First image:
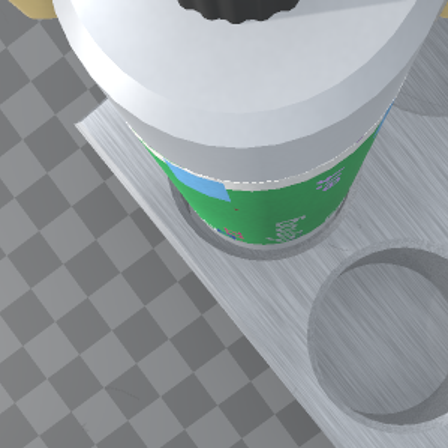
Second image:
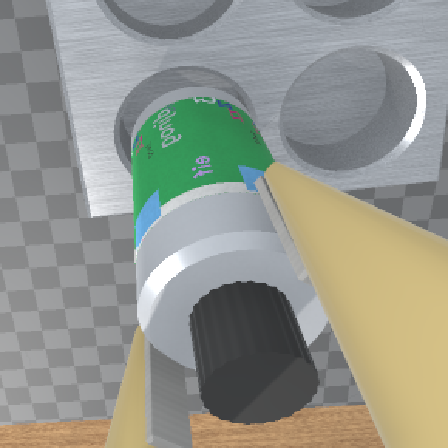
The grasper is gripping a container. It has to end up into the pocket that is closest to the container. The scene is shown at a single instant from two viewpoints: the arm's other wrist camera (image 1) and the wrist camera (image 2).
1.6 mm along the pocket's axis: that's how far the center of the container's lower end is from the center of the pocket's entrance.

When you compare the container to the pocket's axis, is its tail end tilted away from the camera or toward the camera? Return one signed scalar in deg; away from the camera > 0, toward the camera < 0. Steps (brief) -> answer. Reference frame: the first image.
If it were straight, the container would be seen about 23° from end-on
It's seen about 20° from end-on
Its tail end leans 23 - 20 = 3° toward the camera, so its leading end points away from the camera
=> -3
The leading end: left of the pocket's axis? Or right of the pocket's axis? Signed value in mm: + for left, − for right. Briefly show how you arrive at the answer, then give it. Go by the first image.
Leading end at [267, 166], pocket at [264, 162]
Gap along the axis ≈ 1.6 mm
Pushed straight in, it lands at [266, 169]
Its miss has a component of 2.9 px right
Scale that way ≈ 4.56 px/mm
Offset = 2.9 / 4.56 = 0.6 mm
=> -0.6
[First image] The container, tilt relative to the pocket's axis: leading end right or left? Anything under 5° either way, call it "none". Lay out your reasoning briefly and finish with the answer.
Leading end at [267, 166]
30 mm back along its center line: [260, 90]
If it were straight, that would be at [271, 75]
The difference has a component of 11.1 px left
At about 6.9 px/mm, that's 11.1 / 6.9 = 1.6 mm
Its tail end leans asin(1.6 / 30) = 3° that way, so its leading end points right
=> none
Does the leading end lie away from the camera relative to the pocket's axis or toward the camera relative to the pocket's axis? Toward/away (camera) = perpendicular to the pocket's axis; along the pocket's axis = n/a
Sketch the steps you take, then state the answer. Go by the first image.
The first image: leading end at [267, 166], pocket at [264, 162]
The second image: leading end at [192, 138], pocket at [185, 134]
Let g be the gap along the axis, d the offset away from the first image's camera, and s the offset to the right in the first image
s ≈ 0.6 mm
In the first image it looks -0.8 mm out along the axis: 0.41 g + 0.91 d - 0.01 s = -0.8
In the second image it looks 1.4 mm out along the axis: 0.47 g - 0.66 d - 0.58 s = 1.4
Solving: g = 1.5 mm, d = -1.6 mm
=> toward
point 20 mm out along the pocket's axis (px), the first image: [266, 110]
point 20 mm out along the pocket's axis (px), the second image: [194, 170]
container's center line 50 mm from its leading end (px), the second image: [230, 280]
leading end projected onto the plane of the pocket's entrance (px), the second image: [191, 135]
